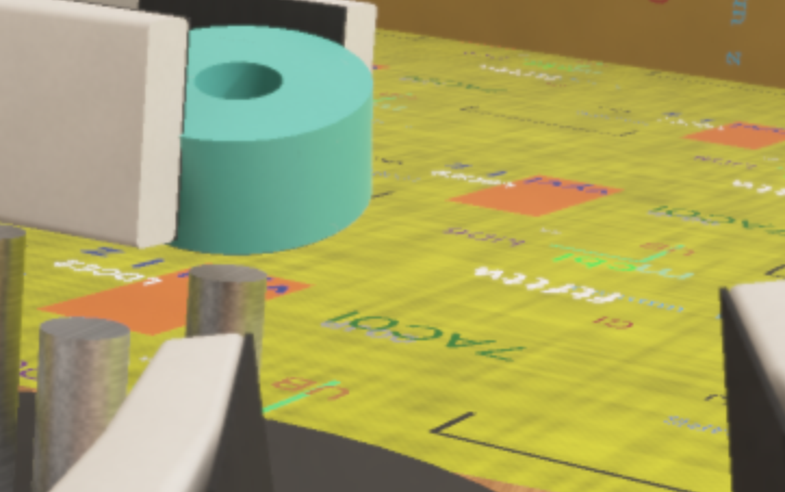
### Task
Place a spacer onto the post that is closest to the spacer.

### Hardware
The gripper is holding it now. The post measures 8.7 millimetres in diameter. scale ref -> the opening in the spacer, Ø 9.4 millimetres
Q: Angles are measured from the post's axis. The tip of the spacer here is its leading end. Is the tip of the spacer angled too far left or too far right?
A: Too far right
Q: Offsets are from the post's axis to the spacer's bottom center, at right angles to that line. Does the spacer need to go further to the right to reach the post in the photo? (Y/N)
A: N
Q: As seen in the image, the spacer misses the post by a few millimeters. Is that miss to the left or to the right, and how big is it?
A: To the right, 0.8 mm
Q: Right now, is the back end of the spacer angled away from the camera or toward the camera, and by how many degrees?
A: Toward the camera, 17 degrees
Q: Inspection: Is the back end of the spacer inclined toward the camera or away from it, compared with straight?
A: The back end is inclined 17° toward the camera.
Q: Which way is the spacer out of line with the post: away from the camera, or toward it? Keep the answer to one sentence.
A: It is out of line toward the camera.
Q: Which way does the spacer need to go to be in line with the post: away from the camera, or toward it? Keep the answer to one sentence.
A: It needs to go away from the camera.
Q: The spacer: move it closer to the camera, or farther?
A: Farther
